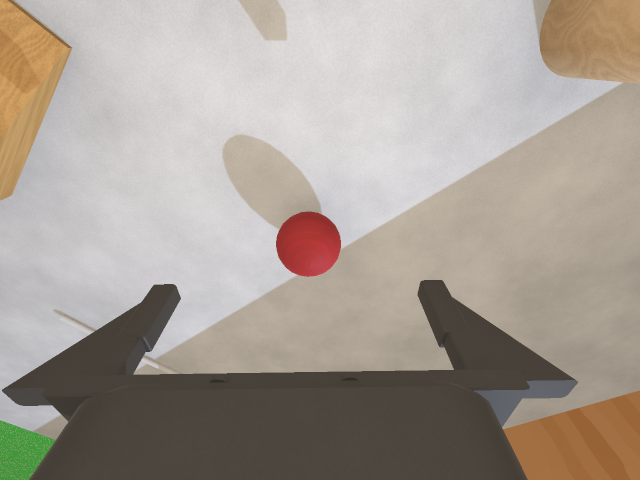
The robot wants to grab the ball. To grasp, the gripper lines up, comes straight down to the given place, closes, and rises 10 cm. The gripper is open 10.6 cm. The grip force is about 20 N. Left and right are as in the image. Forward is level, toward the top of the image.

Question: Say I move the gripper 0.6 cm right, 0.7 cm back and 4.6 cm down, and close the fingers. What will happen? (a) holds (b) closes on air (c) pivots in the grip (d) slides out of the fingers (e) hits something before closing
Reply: a

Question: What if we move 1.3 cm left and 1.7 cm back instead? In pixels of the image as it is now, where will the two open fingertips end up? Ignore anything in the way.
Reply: [161, 317] and [384, 314]

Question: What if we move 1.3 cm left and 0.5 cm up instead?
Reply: [144, 299] and [391, 295]

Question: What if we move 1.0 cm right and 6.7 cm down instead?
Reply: [237, 218] and [402, 215]

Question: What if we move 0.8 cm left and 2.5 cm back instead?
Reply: [176, 328] and [392, 325]

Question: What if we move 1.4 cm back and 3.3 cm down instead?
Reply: [209, 268] and [396, 265]

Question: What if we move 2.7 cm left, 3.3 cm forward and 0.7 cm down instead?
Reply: [96, 218] and [361, 214]
